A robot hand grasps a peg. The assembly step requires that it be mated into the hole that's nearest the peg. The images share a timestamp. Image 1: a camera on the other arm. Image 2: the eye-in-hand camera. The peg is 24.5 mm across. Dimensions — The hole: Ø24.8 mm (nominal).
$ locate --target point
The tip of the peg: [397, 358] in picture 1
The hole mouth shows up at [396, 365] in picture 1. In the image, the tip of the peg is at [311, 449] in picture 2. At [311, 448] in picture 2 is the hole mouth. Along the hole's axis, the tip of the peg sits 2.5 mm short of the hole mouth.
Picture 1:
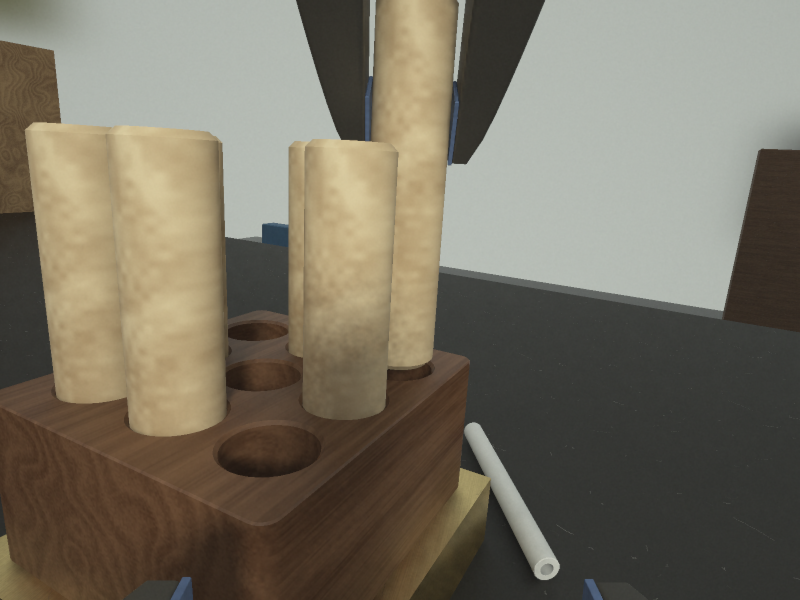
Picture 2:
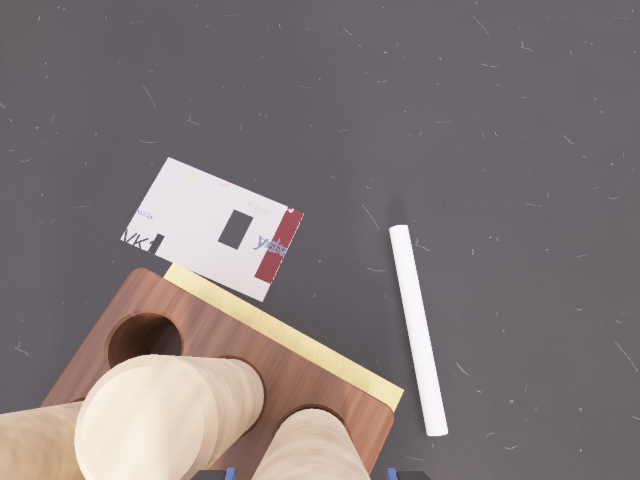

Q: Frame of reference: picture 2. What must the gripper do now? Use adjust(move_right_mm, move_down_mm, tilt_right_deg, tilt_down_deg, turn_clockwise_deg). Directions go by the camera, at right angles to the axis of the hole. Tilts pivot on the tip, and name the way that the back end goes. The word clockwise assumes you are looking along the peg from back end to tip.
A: adjust(-0.1, 0.0, 0, 0, 0)
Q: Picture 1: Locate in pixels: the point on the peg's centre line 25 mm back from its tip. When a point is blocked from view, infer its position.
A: [401, 289]
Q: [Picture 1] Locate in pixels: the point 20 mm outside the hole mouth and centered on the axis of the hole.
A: [399, 310]
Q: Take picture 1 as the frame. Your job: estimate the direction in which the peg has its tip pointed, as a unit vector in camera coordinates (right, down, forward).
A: [-0.06, 0.97, 0.25]
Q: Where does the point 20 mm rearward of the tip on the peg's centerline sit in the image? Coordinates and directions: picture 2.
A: [311, 463]
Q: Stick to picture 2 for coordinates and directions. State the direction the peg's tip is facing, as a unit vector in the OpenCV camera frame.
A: [-0.02, 0.28, 0.96]
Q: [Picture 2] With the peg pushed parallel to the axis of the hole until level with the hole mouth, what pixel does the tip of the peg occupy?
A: [311, 448]
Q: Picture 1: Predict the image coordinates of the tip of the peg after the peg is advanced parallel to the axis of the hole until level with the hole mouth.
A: [396, 365]
